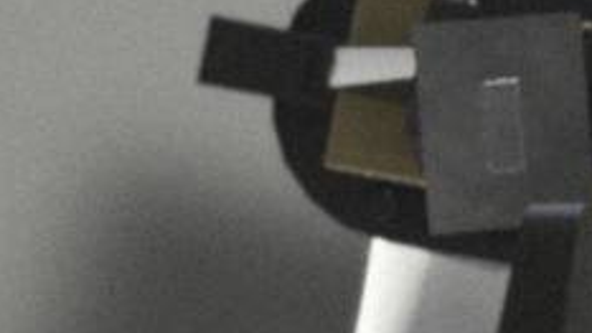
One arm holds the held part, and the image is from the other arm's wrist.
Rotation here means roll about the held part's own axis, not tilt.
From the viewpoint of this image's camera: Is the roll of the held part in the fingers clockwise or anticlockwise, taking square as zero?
anticlockwise

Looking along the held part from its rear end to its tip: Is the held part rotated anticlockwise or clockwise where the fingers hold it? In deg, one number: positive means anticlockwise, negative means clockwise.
-16

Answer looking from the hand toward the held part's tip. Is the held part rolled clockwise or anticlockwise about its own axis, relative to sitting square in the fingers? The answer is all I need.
clockwise
